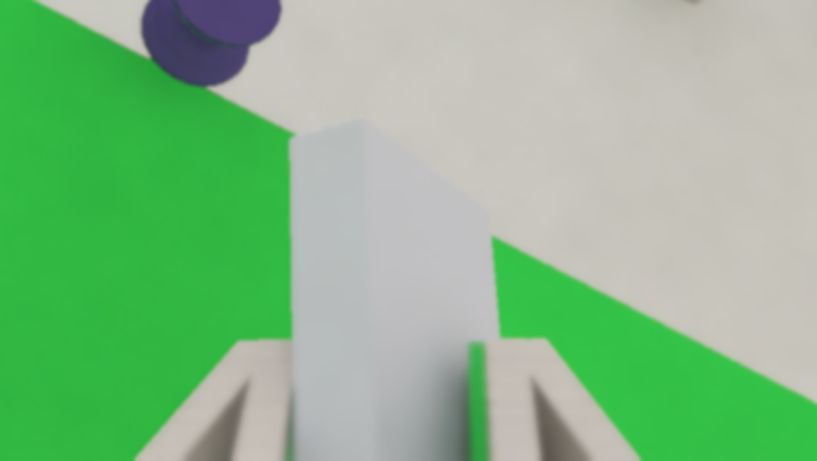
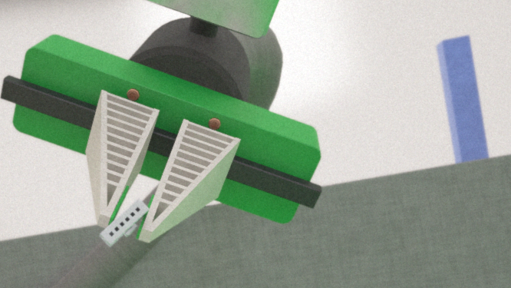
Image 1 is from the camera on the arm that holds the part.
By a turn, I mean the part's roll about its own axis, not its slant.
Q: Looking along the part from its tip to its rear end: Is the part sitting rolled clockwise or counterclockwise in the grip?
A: Clockwise
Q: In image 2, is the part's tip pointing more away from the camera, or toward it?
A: Toward
